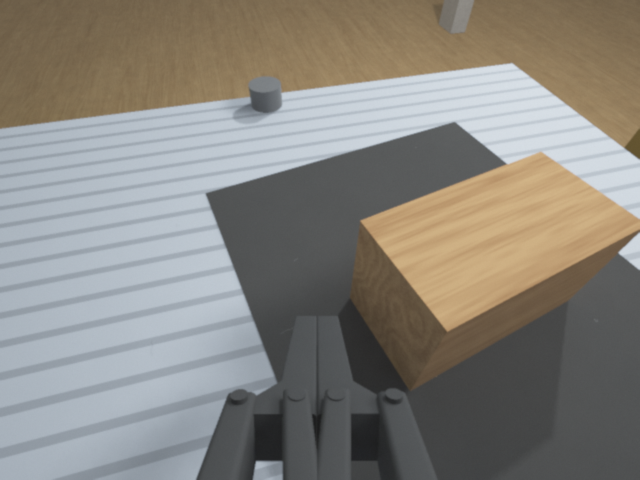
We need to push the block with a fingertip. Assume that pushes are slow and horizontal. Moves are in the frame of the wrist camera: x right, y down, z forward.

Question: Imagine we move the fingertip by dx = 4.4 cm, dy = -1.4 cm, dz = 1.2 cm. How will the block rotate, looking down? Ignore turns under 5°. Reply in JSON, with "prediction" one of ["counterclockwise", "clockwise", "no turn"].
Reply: {"prediction": "no turn"}
